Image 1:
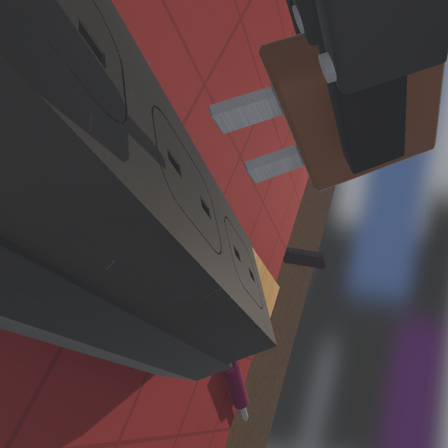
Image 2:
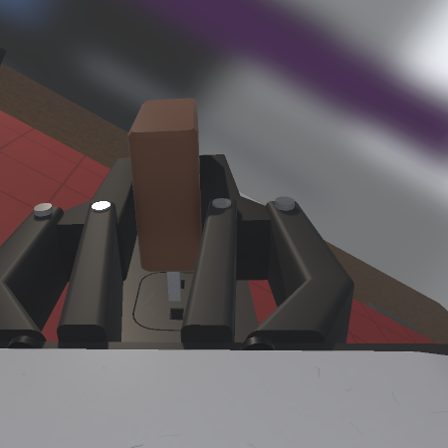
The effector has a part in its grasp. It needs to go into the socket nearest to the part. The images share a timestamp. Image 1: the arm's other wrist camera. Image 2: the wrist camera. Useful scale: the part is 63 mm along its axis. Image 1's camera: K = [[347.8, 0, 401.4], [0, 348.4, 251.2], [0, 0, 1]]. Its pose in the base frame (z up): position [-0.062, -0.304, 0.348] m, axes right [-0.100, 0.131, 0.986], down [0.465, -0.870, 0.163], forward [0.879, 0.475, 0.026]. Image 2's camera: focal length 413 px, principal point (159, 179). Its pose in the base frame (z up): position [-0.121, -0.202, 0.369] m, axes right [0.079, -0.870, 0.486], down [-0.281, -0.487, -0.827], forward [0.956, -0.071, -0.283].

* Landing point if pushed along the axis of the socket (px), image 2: (176, 313)
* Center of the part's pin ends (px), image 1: (233, 149)
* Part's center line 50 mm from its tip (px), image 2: (168, 152)
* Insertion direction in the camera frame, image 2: [0.02, 0.96, 0.28]
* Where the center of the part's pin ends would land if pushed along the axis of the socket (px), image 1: (174, 162)
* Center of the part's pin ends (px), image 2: (176, 277)

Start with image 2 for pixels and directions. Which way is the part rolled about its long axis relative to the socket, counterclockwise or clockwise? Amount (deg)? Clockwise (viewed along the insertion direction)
0 deg

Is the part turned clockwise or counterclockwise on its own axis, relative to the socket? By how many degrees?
0 deg
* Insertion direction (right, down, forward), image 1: [-0.92, 0.30, -0.26]

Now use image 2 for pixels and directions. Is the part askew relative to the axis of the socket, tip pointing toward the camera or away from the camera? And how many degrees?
Away, 7 deg

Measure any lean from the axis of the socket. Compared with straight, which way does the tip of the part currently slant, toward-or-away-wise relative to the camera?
Away from the camera
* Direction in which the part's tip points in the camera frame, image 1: [-0.91, 0.38, -0.17]
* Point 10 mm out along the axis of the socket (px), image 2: (177, 276)
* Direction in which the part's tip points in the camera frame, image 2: [0.07, 0.92, 0.39]
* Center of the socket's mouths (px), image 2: (177, 298)
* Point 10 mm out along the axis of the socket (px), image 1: (225, 179)
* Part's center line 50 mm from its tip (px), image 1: (390, 96)
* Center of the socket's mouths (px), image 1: (191, 186)

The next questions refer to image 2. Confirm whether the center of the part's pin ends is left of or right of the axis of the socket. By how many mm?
Left, 1 mm

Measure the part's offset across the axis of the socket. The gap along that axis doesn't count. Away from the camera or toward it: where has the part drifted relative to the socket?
Toward it

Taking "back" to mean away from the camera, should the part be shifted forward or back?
back
